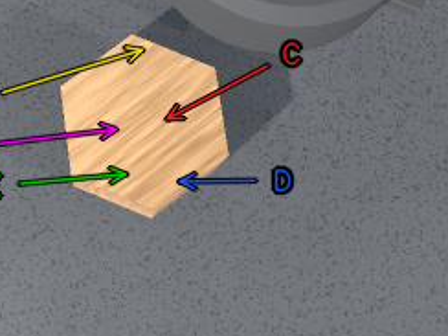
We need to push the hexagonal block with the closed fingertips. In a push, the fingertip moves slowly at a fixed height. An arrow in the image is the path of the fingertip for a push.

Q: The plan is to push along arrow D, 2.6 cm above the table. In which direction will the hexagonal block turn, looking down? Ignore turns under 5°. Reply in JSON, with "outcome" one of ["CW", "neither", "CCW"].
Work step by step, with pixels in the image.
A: The push goes from (255, 180) to (180, 181).
In the image, it goes mostly left.
The center of mass is at (141, 128). Projected to the push's height, it's at (143, 124).
The push's line passes below the center of mass.
Pushing left, below the center of mass, turns it clockwise.
Answer: {"outcome": "CW"}
